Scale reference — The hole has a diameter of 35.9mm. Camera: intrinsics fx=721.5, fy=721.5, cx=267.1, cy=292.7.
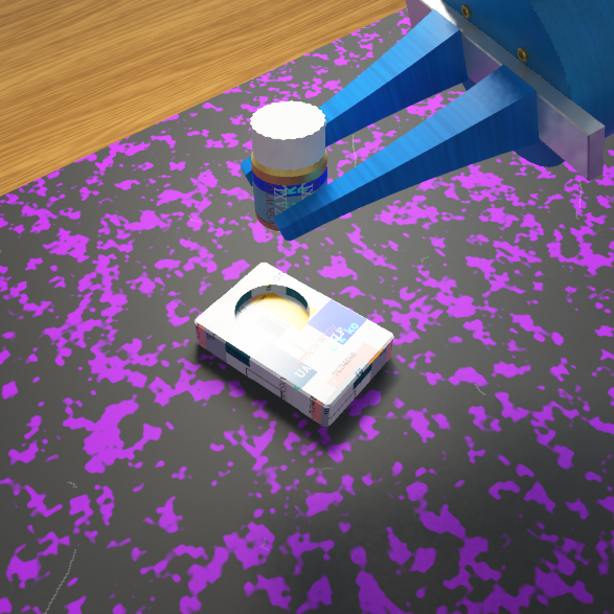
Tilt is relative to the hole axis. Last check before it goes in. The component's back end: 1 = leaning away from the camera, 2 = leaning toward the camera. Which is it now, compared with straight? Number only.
1

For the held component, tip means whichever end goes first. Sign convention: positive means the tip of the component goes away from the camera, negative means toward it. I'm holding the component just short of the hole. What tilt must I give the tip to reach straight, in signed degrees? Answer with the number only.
4

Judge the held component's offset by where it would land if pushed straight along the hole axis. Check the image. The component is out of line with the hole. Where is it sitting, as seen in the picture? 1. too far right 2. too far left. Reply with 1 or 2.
1

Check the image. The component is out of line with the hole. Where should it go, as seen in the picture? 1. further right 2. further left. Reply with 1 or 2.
2

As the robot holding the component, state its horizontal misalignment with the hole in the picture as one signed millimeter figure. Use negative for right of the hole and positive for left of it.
-8.4 mm

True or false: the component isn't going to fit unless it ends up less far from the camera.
False

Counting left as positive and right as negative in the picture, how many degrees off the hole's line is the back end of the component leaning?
2°

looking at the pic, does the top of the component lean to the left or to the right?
left
